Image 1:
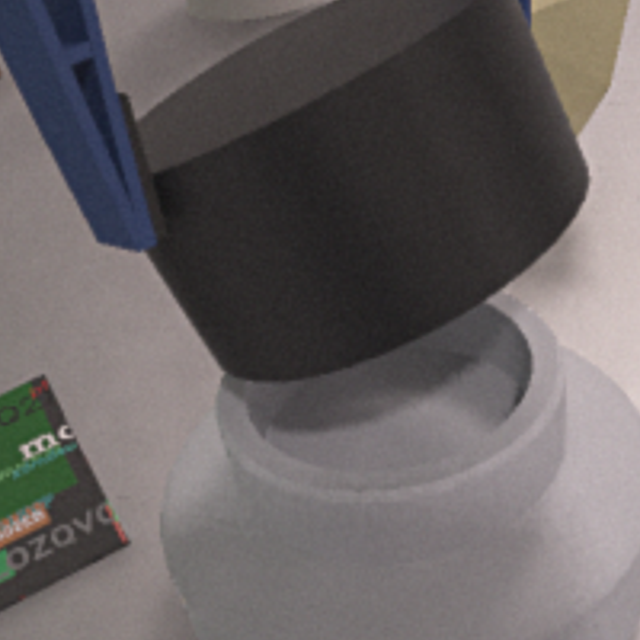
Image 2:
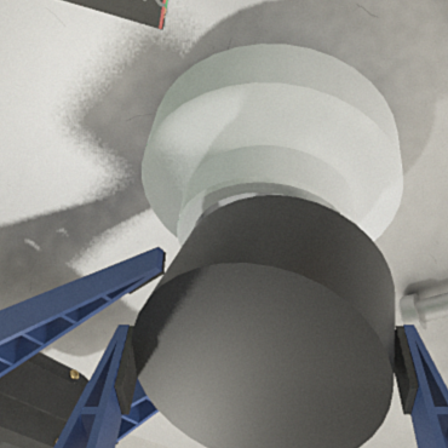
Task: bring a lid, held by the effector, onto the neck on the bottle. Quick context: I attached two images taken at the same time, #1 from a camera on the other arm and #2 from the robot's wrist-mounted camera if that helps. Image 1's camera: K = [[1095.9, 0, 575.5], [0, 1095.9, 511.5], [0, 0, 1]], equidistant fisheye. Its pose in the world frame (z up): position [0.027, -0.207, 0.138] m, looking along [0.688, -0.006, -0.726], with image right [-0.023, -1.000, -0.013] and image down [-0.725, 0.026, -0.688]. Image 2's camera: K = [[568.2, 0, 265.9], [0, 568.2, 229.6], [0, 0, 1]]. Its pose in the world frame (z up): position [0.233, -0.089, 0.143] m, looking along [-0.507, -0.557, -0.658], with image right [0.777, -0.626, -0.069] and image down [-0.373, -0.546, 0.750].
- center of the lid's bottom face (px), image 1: (394, 249)
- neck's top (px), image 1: (387, 370)
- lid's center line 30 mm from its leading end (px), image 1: (295, 61)
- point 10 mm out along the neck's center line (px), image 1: (378, 314)
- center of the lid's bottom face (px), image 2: (282, 293)
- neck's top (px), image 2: (266, 245)
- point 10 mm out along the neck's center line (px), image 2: (263, 273)
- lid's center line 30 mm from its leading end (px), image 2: (257, 373)
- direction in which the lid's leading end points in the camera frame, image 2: [0.21, -0.48, 0.85]
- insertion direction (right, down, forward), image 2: [0.07, -0.75, 0.66]
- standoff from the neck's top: 17.3 mm
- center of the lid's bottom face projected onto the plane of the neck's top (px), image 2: (285, 243)
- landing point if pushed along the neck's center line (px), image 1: (407, 347)

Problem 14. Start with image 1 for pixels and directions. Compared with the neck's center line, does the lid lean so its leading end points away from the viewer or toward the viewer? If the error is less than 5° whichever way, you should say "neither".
toward

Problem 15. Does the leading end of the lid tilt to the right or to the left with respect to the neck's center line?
right

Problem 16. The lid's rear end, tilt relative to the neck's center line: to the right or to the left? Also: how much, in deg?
left, 18°

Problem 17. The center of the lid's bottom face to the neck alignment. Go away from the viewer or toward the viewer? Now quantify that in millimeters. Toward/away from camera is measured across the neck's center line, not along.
toward, 4.5 mm

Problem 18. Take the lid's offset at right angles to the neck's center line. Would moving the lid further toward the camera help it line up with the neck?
Yes

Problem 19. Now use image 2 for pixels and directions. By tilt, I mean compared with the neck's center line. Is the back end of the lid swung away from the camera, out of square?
No

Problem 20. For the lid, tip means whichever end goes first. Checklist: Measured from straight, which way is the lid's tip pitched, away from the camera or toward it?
The tip is pitched 19° away from the camera.

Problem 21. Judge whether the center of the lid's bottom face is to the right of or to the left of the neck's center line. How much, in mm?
right, 5.5 mm

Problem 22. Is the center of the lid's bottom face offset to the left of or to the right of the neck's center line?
right
